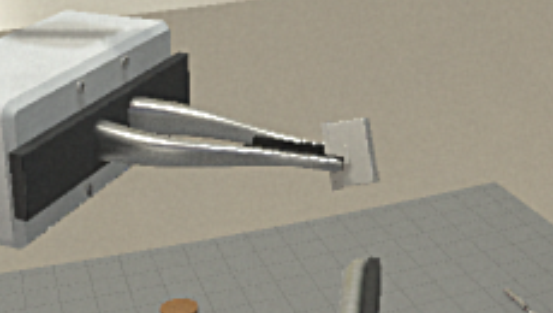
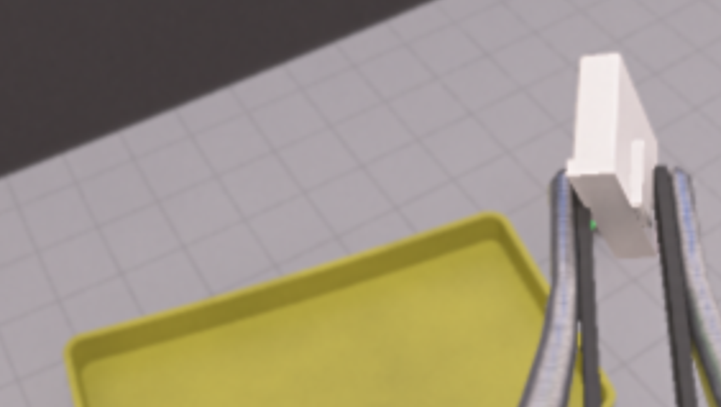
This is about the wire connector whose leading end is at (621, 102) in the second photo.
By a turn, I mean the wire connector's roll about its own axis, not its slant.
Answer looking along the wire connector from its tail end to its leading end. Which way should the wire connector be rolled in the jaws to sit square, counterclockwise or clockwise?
clockwise
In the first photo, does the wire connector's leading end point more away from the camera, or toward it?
toward
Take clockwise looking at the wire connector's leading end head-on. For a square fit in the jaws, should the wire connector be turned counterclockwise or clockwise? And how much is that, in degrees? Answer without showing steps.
counterclockwise, 17 deg
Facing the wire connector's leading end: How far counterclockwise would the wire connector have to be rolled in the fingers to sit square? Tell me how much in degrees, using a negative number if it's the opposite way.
17
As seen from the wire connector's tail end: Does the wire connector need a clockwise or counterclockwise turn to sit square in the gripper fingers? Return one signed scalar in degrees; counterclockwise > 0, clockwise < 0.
-17
